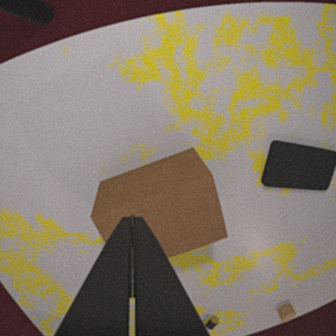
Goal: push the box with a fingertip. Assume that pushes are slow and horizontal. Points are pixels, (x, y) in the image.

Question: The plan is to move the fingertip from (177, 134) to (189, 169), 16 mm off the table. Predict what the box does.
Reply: It slides, and turns clockwise by about 20° (seen from above).
